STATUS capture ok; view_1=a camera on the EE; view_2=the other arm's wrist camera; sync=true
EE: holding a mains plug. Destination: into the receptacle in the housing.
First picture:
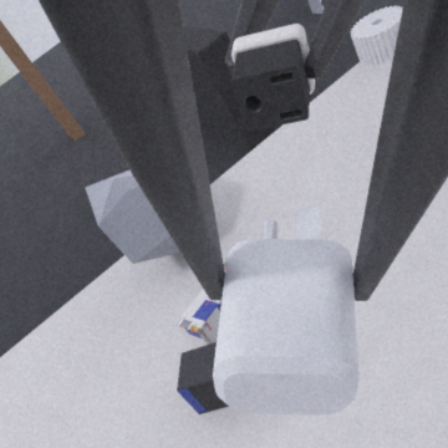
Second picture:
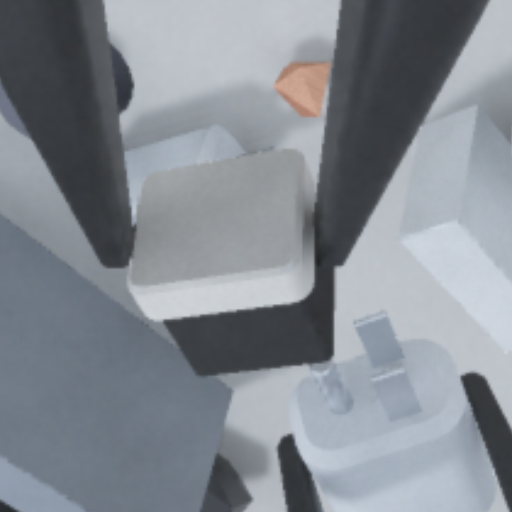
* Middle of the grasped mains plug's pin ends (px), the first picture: (290, 224)
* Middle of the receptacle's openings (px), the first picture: (270, 100)
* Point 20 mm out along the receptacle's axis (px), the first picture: (266, 138)
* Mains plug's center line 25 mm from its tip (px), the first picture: (288, 289)
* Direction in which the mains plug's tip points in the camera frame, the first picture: [0.06, -0.78, 0.63]
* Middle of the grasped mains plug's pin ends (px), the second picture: (351, 353)
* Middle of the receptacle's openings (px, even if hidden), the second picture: (265, 316)
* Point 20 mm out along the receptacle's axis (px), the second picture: (300, 384)
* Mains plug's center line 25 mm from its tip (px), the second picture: (382, 420)
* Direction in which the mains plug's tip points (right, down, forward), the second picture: [-0.35, -0.56, -0.75]
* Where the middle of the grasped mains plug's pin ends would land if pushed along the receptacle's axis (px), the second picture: (294, 220)
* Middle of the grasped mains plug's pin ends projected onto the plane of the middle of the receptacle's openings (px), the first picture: (295, 144)

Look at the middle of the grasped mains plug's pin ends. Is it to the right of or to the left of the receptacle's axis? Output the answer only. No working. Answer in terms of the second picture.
Right

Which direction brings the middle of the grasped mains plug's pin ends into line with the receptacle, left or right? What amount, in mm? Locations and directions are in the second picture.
10.2 mm left

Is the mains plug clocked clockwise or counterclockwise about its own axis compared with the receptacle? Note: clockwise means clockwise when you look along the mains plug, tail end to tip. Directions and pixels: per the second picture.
Clockwise

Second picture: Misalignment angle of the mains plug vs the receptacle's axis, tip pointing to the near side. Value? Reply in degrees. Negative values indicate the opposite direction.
0

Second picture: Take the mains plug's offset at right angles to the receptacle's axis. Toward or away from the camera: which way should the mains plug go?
Toward the camera
